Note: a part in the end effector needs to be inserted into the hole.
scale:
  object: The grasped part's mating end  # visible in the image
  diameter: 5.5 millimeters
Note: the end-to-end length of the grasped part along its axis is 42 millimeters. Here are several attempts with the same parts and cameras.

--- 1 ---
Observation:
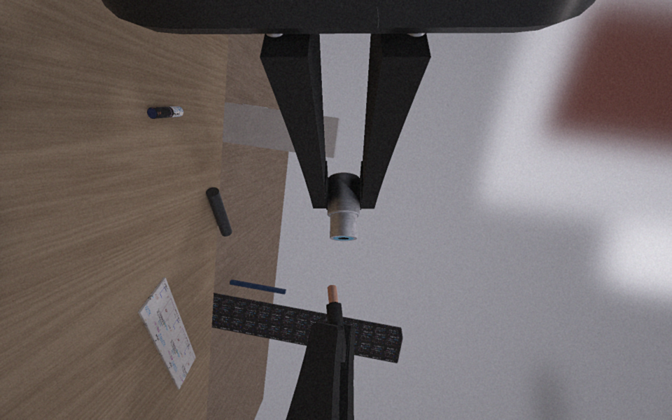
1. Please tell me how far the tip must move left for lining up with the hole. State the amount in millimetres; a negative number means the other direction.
-6.1
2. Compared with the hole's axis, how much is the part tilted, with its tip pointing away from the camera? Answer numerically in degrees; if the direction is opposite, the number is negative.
12
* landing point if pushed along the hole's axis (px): (332,249)

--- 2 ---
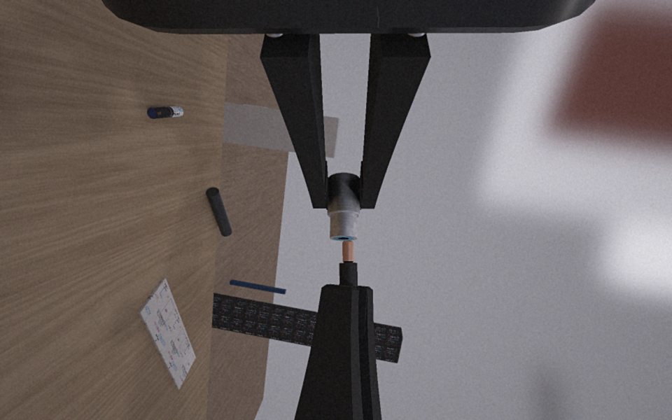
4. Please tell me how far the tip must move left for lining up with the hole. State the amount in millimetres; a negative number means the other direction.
2.2
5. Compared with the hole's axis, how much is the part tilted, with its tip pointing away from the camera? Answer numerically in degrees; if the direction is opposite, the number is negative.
-3
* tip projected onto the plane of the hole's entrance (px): (347,236)

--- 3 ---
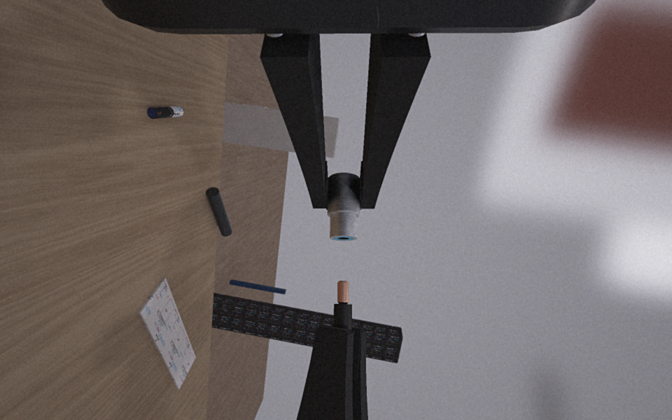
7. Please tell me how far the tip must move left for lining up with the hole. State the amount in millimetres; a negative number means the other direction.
0.0
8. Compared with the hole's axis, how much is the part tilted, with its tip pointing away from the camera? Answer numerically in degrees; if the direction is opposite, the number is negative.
0
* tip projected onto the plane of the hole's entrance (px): (343,238)

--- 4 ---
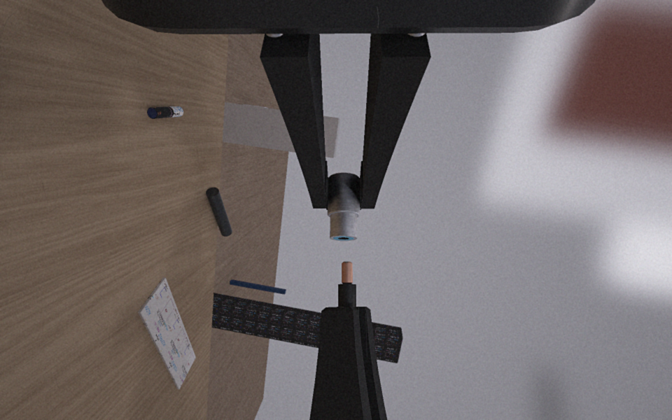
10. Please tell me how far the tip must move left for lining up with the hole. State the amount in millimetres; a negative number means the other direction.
1.9
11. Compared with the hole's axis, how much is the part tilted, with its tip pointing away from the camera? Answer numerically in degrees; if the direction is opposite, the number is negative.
-1
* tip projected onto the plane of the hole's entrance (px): (347,238)

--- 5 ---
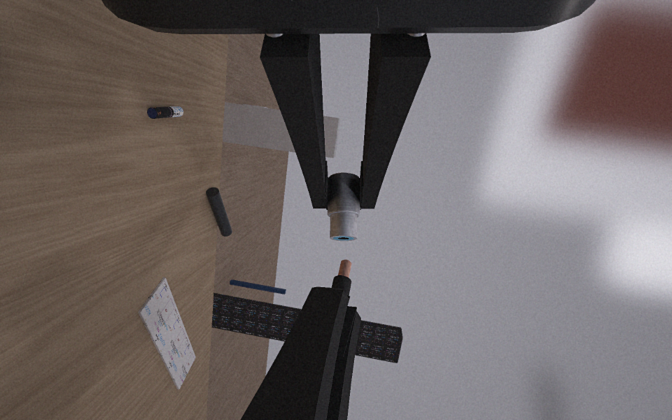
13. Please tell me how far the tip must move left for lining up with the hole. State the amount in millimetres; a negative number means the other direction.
1.6
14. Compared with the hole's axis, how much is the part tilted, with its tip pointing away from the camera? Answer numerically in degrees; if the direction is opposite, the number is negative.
27
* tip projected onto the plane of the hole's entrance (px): (346,238)
